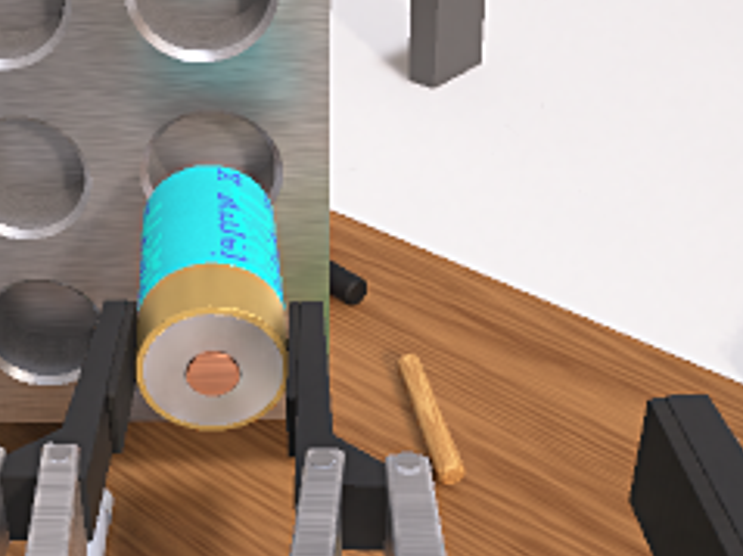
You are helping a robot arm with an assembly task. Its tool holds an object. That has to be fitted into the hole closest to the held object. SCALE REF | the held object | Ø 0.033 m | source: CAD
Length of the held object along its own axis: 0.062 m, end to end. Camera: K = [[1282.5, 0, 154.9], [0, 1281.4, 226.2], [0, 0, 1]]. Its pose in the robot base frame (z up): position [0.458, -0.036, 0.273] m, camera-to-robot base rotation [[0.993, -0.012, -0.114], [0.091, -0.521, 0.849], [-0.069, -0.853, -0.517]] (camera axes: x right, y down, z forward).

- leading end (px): (208, 222)
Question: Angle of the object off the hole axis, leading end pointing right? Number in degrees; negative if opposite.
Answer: -3
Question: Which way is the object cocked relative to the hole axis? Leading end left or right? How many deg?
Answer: 3 degrees left
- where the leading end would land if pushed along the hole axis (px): (211, 171)
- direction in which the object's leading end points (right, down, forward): [0.02, -0.52, 0.85]
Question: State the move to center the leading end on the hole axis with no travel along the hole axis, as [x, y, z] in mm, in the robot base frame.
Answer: [0.0, 0.0, -0.8]
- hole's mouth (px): (211, 174)
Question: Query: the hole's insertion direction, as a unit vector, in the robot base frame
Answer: [-0.03, 1.00, 0.00]
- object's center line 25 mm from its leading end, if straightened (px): (204, 277)
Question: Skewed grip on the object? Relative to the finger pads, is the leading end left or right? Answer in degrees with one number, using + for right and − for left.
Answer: -5
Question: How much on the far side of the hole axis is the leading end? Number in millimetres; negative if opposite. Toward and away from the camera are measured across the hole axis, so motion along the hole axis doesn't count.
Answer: -0.8
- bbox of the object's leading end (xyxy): [143, 165, 273, 276]
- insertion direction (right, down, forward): [0.07, -0.52, 0.85]
